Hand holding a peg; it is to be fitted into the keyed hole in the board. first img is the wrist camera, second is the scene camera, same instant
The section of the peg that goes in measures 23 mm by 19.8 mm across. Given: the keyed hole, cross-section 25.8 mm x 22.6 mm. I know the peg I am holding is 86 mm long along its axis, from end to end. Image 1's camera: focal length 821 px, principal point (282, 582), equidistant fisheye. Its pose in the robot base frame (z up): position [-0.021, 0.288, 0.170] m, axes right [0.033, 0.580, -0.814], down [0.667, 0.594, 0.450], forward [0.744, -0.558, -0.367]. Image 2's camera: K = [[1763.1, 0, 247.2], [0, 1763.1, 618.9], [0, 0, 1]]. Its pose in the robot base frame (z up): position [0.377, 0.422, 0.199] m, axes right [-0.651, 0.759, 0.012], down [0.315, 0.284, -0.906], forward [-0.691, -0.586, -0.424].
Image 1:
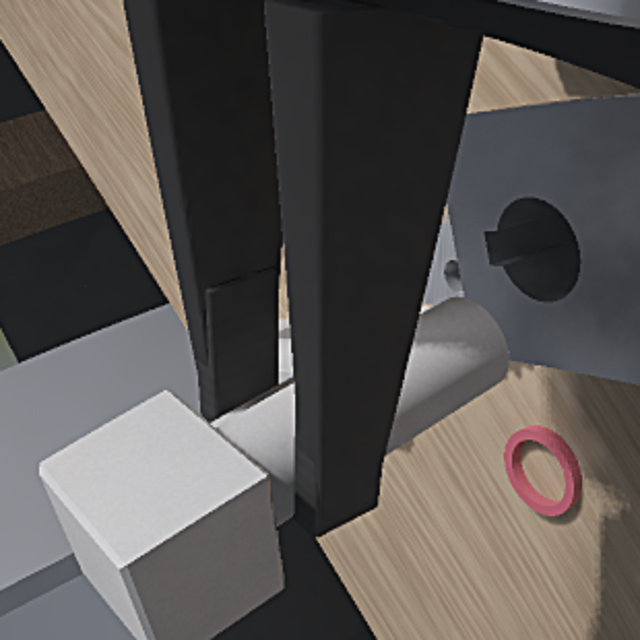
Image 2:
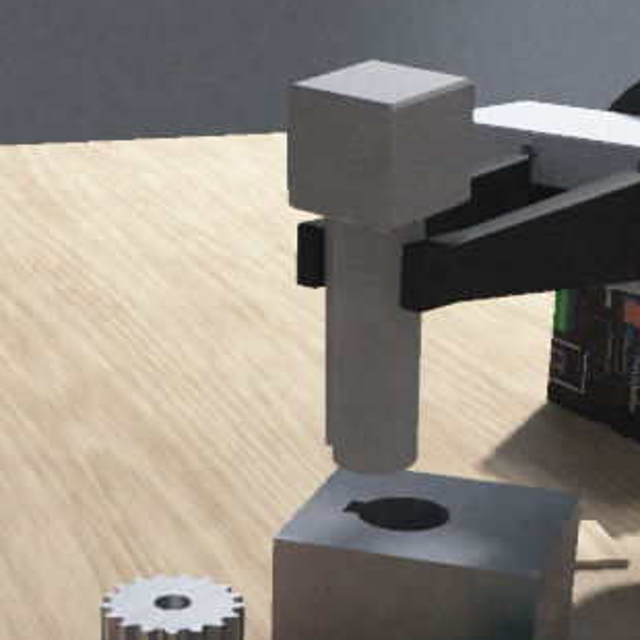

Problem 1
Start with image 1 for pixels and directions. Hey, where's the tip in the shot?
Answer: (471, 342)
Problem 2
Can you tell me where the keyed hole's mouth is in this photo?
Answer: (537, 250)
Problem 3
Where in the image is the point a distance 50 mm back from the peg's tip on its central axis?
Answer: (273, 460)
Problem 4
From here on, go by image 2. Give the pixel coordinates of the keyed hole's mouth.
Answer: (403, 513)
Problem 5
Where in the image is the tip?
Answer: (374, 456)
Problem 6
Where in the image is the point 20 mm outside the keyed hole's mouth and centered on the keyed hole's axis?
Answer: (408, 435)
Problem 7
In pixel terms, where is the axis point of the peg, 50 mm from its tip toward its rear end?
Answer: (378, 247)
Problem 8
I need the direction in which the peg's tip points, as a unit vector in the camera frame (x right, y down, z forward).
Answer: [0.02, 0.86, 0.51]
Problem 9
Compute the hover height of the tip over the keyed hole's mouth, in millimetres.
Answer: 19.2 mm
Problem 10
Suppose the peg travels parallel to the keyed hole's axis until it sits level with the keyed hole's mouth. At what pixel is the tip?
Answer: (371, 533)
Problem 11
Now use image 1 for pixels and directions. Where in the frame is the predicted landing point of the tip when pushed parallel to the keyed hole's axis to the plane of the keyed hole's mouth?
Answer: (533, 316)
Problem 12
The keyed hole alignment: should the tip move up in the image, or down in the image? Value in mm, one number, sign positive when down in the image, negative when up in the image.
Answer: -12.9
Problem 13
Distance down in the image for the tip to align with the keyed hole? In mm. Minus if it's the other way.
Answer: -12.9
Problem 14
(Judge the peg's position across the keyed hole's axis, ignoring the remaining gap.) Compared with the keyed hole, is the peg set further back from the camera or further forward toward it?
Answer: Further back
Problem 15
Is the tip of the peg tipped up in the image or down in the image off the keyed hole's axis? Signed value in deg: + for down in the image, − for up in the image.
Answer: -5.8
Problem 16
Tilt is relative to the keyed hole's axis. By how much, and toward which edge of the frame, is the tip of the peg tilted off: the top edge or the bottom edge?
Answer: 5.8° toward the top edge
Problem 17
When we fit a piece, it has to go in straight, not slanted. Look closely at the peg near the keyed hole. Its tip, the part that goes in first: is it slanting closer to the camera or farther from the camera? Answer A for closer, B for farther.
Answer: A
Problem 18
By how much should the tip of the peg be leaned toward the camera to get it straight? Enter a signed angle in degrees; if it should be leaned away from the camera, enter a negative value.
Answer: -1.8°
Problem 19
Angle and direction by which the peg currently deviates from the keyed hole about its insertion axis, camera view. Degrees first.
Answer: 23.1° clockwise
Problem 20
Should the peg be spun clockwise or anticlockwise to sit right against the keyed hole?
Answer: anticlockwise
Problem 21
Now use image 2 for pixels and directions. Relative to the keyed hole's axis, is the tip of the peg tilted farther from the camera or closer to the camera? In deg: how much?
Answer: farther, 5.9°
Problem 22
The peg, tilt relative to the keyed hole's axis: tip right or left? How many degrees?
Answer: right, 1.4°
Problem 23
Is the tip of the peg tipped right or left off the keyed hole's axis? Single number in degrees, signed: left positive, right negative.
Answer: -1.4
